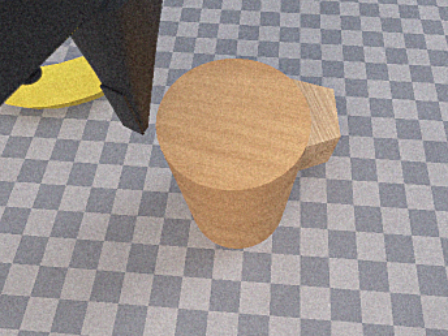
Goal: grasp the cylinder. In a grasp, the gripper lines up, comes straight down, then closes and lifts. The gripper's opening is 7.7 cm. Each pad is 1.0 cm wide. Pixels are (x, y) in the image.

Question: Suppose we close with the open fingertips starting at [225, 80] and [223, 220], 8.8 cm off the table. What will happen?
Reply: It's held firmly, and lifts cleanly.
